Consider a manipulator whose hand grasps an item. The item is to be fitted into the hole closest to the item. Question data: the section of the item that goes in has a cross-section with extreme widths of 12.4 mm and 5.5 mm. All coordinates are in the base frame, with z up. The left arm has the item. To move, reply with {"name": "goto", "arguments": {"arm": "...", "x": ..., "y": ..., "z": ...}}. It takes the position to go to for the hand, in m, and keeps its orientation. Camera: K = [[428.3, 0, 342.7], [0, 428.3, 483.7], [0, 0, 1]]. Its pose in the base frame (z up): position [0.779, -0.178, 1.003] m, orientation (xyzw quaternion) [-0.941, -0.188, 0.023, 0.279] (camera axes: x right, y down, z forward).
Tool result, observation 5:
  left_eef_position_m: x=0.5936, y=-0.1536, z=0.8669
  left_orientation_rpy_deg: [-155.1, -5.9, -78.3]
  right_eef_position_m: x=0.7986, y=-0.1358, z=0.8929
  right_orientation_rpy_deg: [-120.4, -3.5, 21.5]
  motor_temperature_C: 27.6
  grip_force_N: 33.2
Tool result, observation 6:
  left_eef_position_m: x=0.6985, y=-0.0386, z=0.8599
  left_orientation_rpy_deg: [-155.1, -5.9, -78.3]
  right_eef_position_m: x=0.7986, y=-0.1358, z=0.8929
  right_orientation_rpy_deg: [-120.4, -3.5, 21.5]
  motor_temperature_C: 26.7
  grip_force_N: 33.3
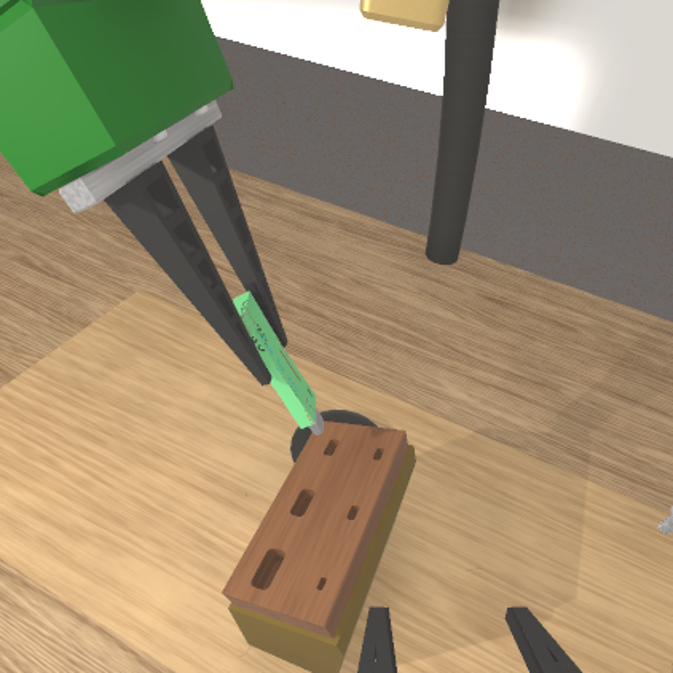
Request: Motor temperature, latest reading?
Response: 26.7 C
